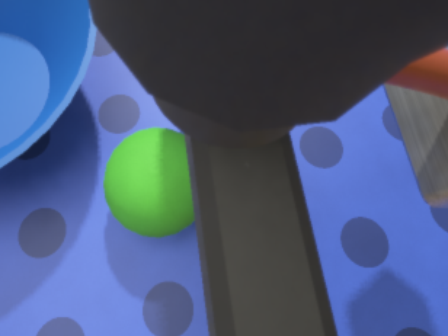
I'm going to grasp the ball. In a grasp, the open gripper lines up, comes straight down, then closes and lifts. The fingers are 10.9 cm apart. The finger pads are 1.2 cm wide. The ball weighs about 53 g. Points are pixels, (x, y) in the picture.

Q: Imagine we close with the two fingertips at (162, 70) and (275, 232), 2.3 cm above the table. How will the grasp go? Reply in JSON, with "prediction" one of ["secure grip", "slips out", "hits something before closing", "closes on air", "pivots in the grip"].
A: {"prediction": "closes on air"}
